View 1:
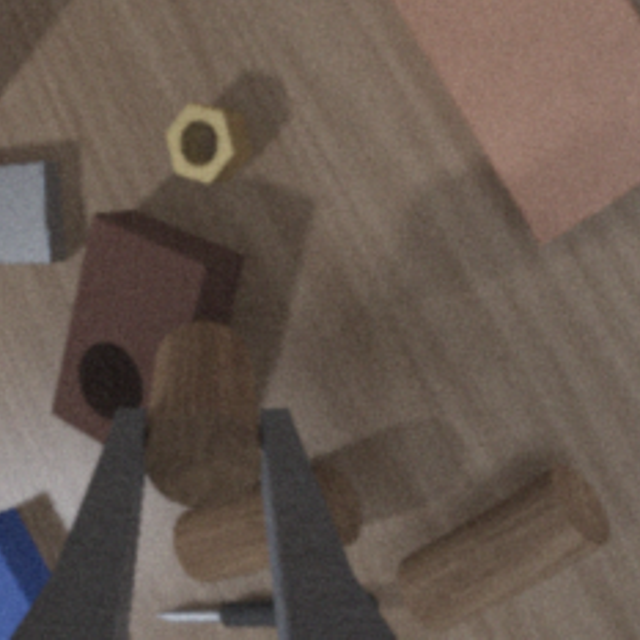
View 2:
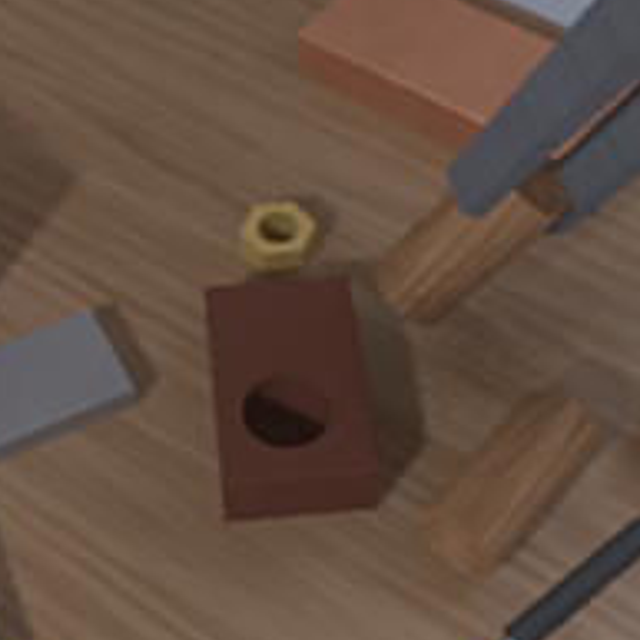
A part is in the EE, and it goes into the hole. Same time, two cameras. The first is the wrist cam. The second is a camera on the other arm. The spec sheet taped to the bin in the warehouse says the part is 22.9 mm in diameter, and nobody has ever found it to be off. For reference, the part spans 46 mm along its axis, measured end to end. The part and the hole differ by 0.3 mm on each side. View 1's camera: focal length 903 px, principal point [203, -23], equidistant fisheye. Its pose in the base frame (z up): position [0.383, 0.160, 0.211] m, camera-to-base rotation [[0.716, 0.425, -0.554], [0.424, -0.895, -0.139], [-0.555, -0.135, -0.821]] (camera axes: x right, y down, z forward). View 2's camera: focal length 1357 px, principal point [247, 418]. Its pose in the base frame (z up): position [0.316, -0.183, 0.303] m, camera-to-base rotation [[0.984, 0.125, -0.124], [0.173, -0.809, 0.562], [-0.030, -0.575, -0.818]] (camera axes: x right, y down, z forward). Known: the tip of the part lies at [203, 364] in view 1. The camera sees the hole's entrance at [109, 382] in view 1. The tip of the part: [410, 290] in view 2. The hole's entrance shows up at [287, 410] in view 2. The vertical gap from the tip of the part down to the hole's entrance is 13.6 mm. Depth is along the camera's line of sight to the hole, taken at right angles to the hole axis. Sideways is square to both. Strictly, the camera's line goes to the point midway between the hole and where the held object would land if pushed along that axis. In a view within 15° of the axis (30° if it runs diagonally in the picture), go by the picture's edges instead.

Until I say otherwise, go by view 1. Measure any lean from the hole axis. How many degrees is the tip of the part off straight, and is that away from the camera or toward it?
27.5°, away from the camera
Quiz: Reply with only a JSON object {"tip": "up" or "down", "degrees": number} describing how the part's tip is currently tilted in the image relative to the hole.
{"tip": "up", "degrees": 22.3}
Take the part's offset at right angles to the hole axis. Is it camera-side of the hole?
Yes.
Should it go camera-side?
No.
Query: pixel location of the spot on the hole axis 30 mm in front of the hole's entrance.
[34, 405]
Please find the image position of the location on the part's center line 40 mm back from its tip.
[203, 445]
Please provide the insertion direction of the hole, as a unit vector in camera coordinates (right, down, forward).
[0.56, 0.14, 0.82]
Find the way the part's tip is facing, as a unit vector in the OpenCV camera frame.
[0.00, 0.00, 1.00]
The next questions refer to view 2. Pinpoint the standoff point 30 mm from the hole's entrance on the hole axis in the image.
[286, 337]
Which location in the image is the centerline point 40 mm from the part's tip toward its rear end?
[514, 194]
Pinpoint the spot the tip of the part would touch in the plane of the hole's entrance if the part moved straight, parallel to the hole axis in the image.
[407, 323]
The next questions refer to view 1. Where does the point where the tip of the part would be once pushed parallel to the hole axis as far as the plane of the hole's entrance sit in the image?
[233, 353]
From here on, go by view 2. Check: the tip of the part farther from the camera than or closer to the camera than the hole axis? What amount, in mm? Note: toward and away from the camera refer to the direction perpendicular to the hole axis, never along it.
Farther, 30 mm
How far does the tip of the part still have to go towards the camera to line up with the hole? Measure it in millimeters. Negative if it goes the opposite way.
30
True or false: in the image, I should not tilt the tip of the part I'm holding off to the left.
True
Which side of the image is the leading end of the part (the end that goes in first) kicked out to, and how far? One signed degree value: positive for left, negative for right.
34.4°
